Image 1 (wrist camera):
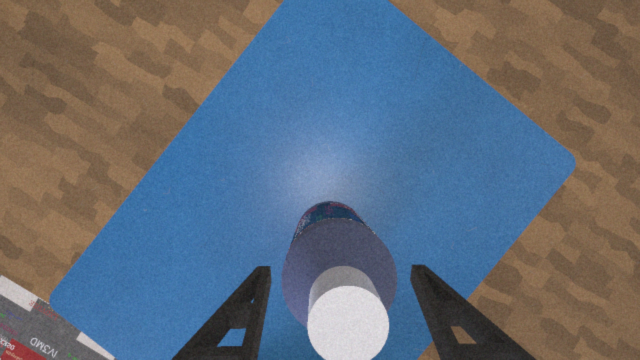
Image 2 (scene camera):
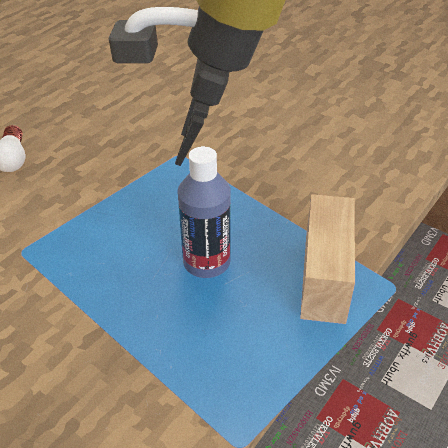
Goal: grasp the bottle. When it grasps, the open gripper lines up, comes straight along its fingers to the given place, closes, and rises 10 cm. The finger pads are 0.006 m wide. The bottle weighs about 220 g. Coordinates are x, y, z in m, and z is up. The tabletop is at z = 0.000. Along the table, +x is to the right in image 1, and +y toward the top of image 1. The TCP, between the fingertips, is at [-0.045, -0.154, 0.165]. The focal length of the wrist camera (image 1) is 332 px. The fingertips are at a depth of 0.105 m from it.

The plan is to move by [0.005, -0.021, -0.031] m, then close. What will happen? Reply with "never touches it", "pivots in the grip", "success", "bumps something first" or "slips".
success

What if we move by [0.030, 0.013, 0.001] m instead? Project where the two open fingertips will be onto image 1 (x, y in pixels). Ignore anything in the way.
[367, 234] and [508, 233]

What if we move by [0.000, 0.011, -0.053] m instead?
[286, 214] and [379, 214]

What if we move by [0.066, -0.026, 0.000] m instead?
[479, 352] and [617, 351]

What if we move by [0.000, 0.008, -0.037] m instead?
[283, 228] and [386, 227]

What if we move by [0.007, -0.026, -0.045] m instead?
[300, 300] and [397, 299]

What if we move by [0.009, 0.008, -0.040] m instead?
[304, 226] and [405, 225]

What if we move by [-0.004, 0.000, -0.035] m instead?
[274, 247] and [378, 246]
